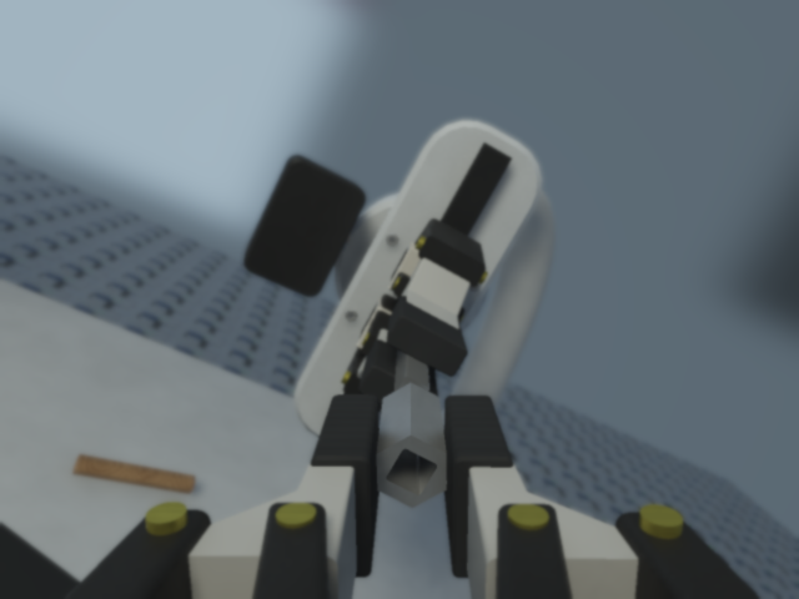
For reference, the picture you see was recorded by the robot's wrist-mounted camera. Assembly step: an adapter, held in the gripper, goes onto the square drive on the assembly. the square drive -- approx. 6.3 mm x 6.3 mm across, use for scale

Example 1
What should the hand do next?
It's lined up and straight, so guide it straight on.
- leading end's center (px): (411, 412)
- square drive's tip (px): (411, 393)
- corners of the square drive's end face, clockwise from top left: (406, 375), (430, 388), (416, 410), (392, 398)
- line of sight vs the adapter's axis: 23.3°
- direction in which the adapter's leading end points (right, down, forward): [0.02, -0.22, 0.98]
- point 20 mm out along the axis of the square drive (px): (411, 430)
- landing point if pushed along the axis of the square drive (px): (411, 393)
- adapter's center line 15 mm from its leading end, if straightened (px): (411, 444)
